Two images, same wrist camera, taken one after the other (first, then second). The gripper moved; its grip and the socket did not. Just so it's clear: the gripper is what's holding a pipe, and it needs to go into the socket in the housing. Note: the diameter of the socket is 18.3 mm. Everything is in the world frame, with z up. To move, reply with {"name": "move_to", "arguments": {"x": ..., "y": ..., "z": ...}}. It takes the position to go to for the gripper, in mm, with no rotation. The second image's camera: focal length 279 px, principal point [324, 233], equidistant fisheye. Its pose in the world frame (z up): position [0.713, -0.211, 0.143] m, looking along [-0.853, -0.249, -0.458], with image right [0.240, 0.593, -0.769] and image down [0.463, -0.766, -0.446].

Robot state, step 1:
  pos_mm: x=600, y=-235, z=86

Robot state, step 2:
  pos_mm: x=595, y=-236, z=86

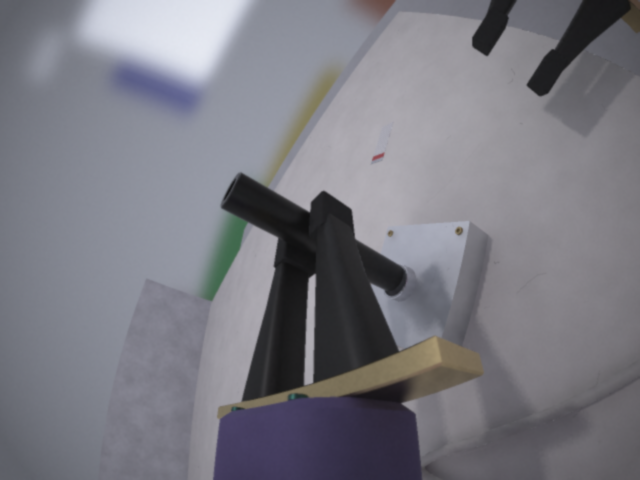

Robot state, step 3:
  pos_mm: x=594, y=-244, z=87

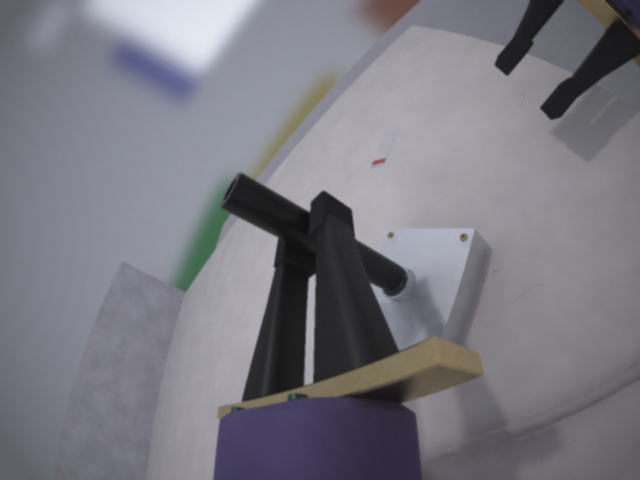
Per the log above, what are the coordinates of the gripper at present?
x=594, y=-244, z=87
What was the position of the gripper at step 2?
x=595, y=-236, z=86
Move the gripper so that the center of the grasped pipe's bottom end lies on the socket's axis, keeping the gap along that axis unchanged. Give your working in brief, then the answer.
Now at x=594, y=-244, z=87
Move by x=2, y=-1, z=0
x: 594 + 2 = 596
y: -244 - 1 = -245
z: 87 + 0 = 87
Final answer: {"name": "move_to", "arguments": {"x": 596, "y": -245, "z": 87}}
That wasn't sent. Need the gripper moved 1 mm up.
{"name": "move_to", "arguments": {"x": 594, "y": -244, "z": 88}}
